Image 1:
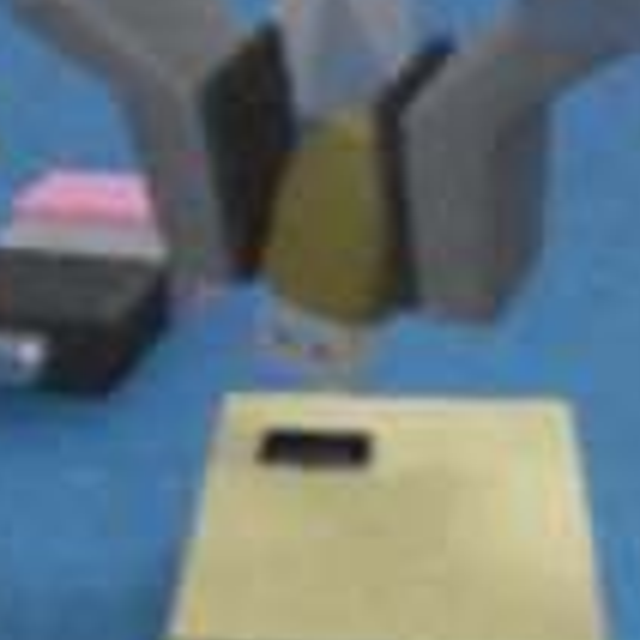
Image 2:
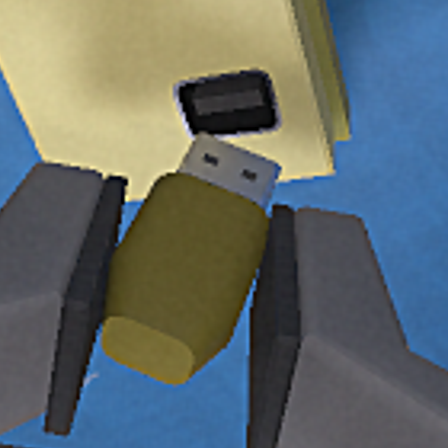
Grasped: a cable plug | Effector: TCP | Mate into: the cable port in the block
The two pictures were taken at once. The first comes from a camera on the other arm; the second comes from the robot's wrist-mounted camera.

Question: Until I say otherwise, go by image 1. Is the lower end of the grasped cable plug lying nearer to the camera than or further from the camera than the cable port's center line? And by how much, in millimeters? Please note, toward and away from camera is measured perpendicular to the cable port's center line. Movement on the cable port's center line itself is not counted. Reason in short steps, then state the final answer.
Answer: Image 1: leading end at (312, 366), cable port at (315, 448)
Image 2: leading end at (233, 169), cable port at (227, 106)
Let g be the gap along the axis, d the offset away from image 1's camera, and s the offset to the right in image 1
s ≈ -0.4 mm
In image 1 it looks 8.5 mm out along the axis: 0.89 g + 0.45 d = 8.5
In image 2 it looks 1.9 mm across the axis (right is positive): 0.42 d - 0.91 s = 1.9
Solving: g = 7.7 mm, d = 3.7 mm
=> 3.7 mm further

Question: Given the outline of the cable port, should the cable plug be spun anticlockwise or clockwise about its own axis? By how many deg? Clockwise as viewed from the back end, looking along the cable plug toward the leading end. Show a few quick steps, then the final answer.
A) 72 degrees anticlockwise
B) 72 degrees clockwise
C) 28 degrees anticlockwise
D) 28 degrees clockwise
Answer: Across its leading end, its midline runs from (270, 345) to (355, 386)
Matched to the cable port, that would run from (262, 354) to (362, 377)
So it's rolled about 28° clockwise
=> C

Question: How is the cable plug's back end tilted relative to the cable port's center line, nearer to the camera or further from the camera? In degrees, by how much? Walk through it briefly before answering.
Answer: If it were straight, the cable plug would be seen about 66° from end-on
It's seen about 63° from end-on
Its back end leans 66 - 63 = 3° nearer to the camera, so its leading end points further from the camera
=> 3 degrees nearer

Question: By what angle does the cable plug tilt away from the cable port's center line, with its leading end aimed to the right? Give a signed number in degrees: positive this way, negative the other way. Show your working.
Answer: Leading end at (312, 366)
20 mm back along its center line: (359, 185)
If it were straight, that would be at (315, 177)
The difference has a component of 44.0 px to the right
At about 10.43 px/mm, that's 44.0 / 10.43 = 4.2 mm
Its back end leans asin(4.2 / 20) = 12° that way, so its leading end points to the left
=> -12
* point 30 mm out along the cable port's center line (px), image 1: (320, 166)
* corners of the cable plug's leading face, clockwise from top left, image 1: (249, 356), (289, 335), (374, 375), (336, 398)
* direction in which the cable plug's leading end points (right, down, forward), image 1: [-0.15, 0.82, 0.55]
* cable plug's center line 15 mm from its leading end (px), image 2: (187, 264)
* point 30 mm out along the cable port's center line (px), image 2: (194, 301)
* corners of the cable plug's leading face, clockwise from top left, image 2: (198, 128), (283, 163), (267, 208), (185, 175)
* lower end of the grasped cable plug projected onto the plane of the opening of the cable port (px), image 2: (239, 127)
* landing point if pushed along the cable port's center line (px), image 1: (311, 433)

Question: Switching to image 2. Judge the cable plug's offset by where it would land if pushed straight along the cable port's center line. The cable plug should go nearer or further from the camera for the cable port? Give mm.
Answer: Nearer, 2.9 mm.

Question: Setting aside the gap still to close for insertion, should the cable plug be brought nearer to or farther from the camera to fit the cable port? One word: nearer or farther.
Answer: nearer
